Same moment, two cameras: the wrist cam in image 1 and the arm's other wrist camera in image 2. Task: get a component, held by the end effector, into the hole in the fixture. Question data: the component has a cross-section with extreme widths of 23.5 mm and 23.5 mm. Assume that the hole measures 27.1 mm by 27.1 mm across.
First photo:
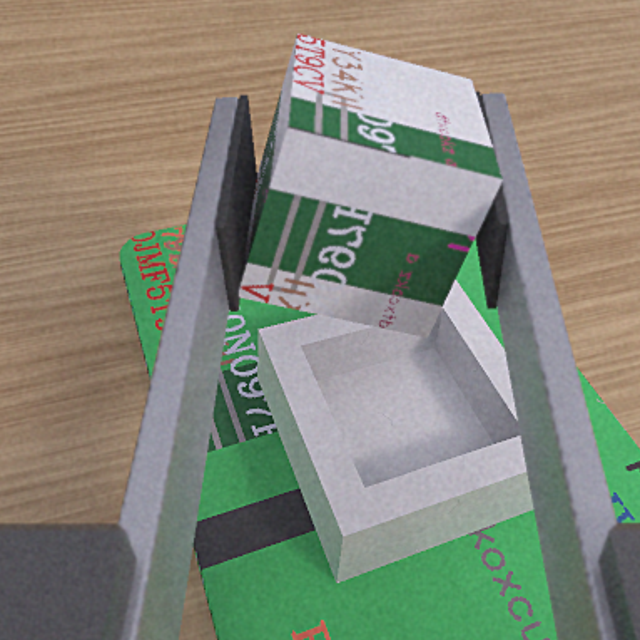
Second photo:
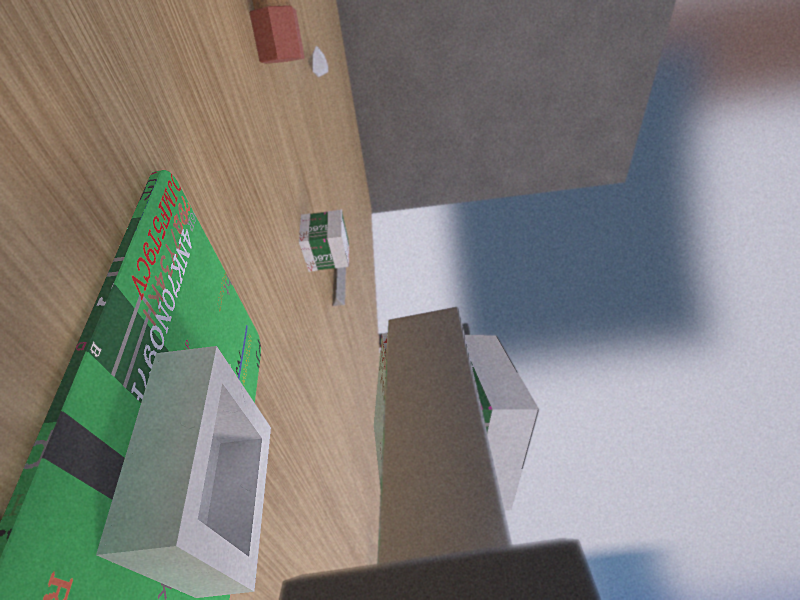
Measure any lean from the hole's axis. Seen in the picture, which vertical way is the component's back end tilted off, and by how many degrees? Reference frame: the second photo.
Down, 6°

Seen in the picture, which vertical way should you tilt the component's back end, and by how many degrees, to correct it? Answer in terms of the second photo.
Up, 6°

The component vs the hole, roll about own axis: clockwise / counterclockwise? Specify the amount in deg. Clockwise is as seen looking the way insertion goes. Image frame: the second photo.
clockwise, 23°

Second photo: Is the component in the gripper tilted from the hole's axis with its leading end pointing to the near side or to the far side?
near side

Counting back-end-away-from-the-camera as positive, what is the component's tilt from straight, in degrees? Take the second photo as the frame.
12 degrees

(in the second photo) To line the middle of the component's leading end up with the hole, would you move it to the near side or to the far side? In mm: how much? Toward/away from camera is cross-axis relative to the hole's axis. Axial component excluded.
far side, 13.6 mm

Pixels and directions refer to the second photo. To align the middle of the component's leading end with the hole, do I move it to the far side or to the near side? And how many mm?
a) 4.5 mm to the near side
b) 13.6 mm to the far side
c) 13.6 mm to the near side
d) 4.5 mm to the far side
b
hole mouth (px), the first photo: (408, 387)
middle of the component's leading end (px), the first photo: (334, 255)
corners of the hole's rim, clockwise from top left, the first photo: (300, 345), (443, 308), (525, 433), (364, 487)
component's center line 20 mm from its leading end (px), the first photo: (381, 127)
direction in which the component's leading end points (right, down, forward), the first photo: [-0.28, 0.82, 0.50]
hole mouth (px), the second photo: (235, 471)
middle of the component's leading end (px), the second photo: (382, 418)
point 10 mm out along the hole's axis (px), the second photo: (282, 465)
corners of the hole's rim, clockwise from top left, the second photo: (222, 383), (262, 438), (249, 556), (197, 519)
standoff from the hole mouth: 33.2 mm
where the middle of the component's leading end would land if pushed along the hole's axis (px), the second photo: (208, 439)
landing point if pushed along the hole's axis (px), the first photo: (319, 411)

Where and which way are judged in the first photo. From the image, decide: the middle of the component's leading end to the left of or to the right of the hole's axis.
left

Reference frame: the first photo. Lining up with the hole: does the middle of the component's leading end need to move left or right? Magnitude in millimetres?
right, 13.3 mm
